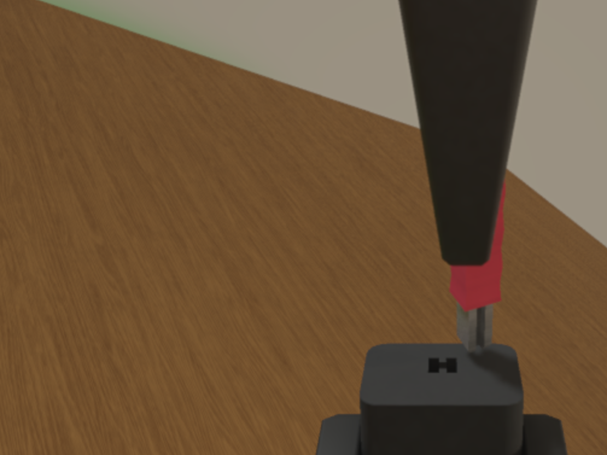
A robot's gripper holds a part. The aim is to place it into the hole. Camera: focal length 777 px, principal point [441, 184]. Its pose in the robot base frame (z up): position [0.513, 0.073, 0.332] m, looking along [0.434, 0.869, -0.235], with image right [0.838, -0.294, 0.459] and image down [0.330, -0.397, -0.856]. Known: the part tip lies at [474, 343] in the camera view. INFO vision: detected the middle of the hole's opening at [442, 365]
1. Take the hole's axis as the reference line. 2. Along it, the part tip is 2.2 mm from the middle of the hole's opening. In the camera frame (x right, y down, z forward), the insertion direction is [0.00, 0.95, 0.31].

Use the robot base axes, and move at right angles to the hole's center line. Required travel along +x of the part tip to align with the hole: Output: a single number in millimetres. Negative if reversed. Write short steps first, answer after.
Move right ≈ -5.7 mm, along [0.83, -0.32, 0.46]
Move to the far side ≈ -4.0 mm, along [0.33, 0.94, 0.05]
x: -5.7 × 0.83 + -4.0 × 0.33 = -6.1 mm
Answer: -6.1
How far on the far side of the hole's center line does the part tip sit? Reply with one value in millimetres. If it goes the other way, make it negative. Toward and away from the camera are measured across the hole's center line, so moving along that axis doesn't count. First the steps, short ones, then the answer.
Tip at [474, 343], hole at [442, 365]
Gap along the axis ≈ 2.2 mm
Pushed straight in, it lands at [473, 354]
Its miss has a component of 11.5 px to the far side
Scale that way ≈ 2.86 px/mm
Offset = 11.5 / 2.86 = 4.0 mm
Answer: 4.0
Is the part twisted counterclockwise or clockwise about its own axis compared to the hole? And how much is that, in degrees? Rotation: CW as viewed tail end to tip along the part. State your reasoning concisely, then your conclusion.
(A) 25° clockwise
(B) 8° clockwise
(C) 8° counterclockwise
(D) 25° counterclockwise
Across its tip, its midline runs from [465, 346] to [483, 340]
Matched to the hole, that would run from [464, 343] to [484, 343]
So it's rolled about 25° counterclockwise
Answer: D
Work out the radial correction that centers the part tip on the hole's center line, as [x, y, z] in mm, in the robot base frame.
[-6.1, -2.0, -2.8]
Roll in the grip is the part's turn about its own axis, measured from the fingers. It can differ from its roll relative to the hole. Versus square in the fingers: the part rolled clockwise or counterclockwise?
Counterclockwise
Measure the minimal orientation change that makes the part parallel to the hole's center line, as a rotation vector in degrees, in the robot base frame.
[-10, 4, -5]
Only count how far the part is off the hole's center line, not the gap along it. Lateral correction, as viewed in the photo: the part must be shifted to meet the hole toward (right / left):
Left
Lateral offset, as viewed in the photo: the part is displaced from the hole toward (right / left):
Right
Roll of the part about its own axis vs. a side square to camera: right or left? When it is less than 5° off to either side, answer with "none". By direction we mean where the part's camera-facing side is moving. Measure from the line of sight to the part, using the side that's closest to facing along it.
Right
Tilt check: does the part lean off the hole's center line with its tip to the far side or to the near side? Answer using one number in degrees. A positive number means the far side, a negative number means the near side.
12
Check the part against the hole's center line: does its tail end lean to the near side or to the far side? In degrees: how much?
12° to the near side
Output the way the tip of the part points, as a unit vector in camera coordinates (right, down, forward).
[0.00, 0.87, 0.49]
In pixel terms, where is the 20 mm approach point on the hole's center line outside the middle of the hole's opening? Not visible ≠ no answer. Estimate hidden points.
[442, 263]
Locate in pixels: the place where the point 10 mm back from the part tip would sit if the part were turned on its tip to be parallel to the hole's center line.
[474, 294]
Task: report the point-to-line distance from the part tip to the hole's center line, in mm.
7.0
